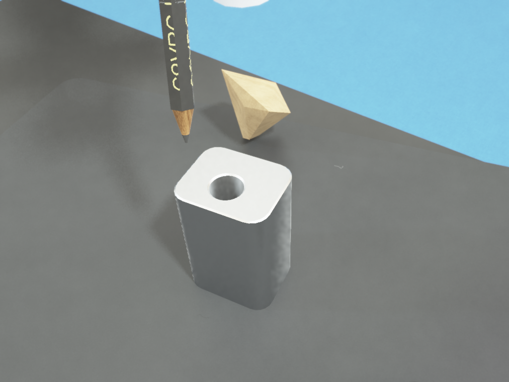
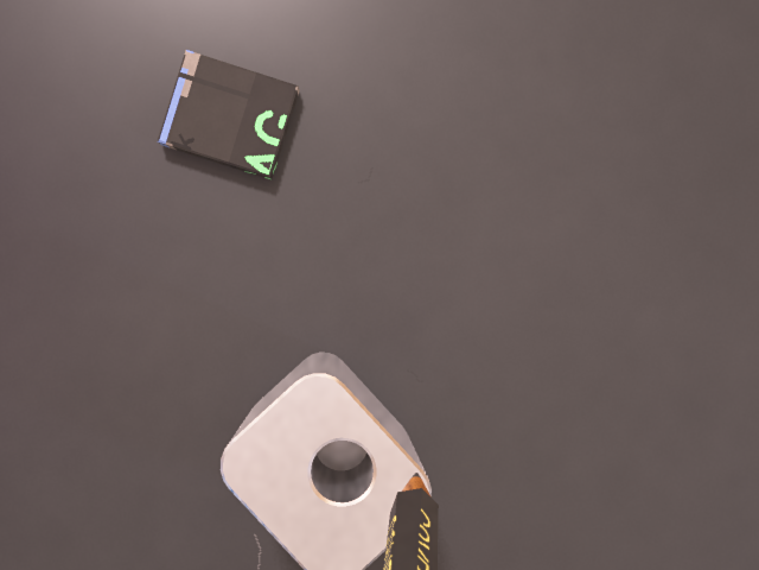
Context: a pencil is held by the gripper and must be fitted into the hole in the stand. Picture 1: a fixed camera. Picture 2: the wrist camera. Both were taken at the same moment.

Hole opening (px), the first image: [226, 186]
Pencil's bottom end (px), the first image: [186, 142]
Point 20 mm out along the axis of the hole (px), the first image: [222, 151]
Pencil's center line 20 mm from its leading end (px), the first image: [181, 88]
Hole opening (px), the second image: [342, 472]
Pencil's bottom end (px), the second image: [416, 474]
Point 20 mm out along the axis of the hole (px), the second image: [342, 491]
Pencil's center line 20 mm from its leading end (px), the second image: [412, 527]
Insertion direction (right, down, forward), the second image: [-0.04, -0.02, 1.00]
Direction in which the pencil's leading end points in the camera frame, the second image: [0.08, -0.29, 0.95]
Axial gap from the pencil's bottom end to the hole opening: 34.8 mm
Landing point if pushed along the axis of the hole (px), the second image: [403, 443]
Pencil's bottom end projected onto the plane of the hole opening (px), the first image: [197, 207]
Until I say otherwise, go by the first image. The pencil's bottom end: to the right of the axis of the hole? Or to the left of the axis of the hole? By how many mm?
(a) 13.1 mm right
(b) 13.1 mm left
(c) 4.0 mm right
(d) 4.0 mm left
b
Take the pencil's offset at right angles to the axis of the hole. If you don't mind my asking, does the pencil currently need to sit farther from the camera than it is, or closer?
farther
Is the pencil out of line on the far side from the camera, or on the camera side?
On the camera side, 9.7 mm.
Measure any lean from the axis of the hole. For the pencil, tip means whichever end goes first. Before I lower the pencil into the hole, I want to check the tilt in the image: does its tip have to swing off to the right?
Yes
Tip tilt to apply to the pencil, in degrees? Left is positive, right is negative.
-3°
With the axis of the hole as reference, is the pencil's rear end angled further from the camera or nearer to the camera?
Further
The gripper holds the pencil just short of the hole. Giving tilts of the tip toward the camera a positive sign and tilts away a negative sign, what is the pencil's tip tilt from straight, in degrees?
+17°
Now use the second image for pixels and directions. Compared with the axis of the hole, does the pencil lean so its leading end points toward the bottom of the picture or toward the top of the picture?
Up
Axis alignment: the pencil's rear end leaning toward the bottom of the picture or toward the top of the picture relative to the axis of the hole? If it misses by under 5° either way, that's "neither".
Down
